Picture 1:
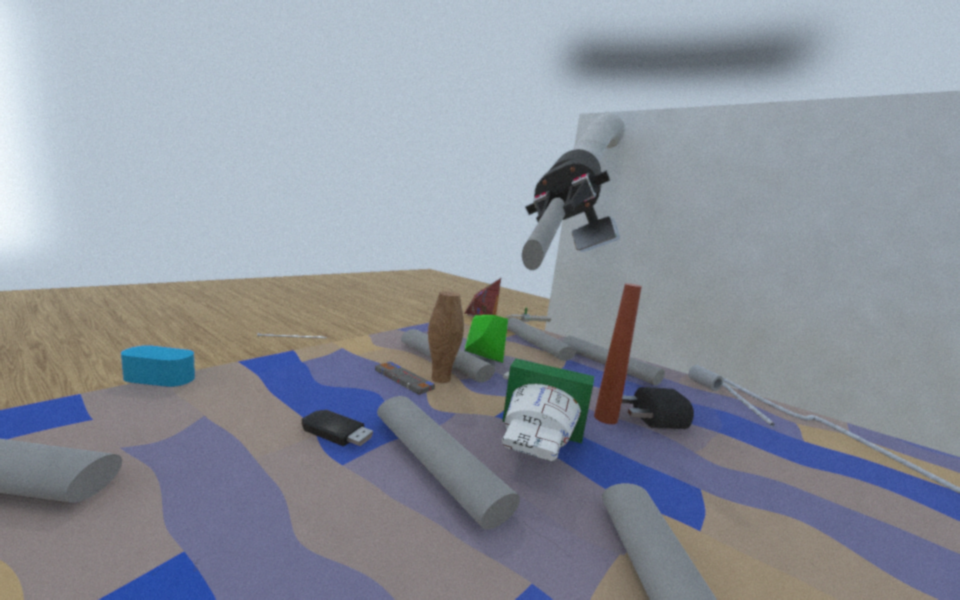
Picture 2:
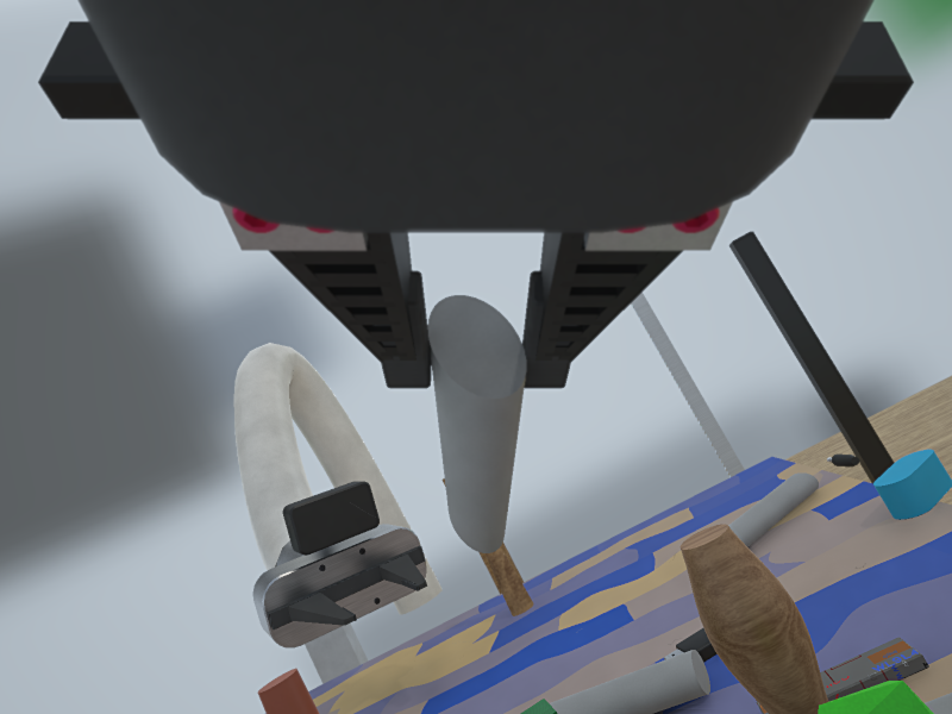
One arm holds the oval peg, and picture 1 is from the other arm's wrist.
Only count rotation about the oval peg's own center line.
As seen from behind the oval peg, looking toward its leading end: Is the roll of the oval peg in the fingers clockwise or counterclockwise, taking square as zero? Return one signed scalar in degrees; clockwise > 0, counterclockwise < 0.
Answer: -30
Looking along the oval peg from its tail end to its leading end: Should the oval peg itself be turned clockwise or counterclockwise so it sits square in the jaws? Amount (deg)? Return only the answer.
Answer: Clockwise, 30°
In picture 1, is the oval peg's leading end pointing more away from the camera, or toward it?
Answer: Toward
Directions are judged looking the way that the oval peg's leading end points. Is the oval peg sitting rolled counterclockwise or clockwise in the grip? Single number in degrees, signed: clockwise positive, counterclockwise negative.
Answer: -30
